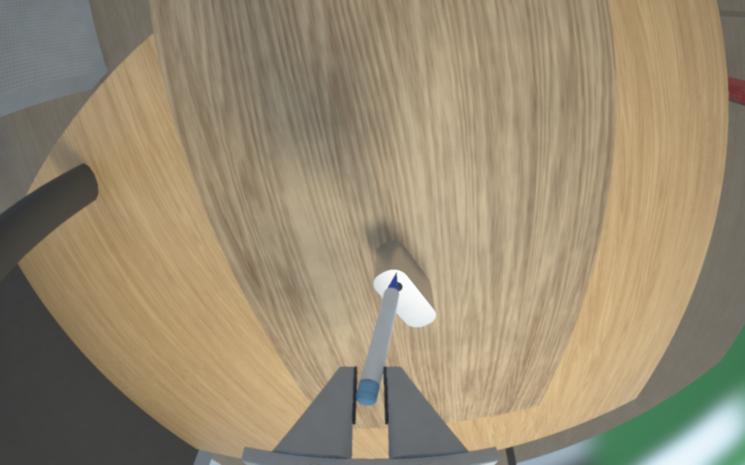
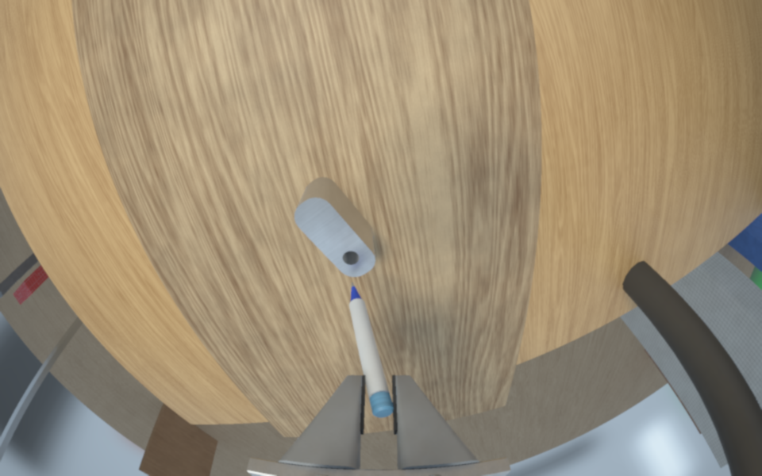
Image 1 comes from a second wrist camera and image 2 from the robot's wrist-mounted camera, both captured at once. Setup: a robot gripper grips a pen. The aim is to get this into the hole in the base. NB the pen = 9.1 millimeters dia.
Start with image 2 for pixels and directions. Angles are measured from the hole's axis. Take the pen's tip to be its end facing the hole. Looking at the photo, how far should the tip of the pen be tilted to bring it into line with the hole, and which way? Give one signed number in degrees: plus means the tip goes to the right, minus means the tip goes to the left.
8°

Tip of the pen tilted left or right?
Left

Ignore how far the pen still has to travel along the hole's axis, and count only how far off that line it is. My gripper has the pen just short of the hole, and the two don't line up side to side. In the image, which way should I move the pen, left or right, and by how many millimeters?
Left, 1 mm

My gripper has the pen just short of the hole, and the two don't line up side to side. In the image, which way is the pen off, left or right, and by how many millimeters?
Right, 1 mm

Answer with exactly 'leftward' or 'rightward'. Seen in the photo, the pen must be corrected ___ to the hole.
leftward

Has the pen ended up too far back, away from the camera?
Yes
